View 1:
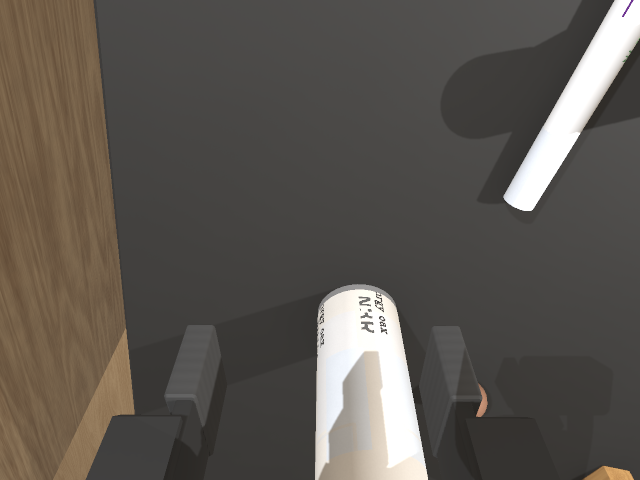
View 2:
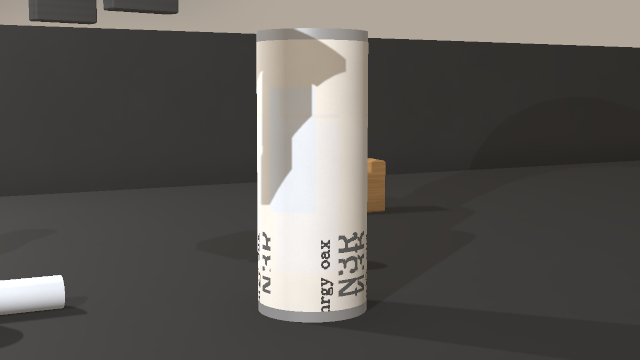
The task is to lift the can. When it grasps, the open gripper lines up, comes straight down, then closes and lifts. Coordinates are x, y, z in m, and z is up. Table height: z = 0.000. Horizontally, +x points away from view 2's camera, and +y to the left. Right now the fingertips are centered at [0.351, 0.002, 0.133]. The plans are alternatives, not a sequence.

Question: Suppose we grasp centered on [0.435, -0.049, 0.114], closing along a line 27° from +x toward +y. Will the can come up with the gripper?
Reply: No

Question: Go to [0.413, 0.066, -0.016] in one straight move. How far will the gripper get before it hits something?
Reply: About 0.139 m

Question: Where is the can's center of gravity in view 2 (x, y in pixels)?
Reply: [312, 172]
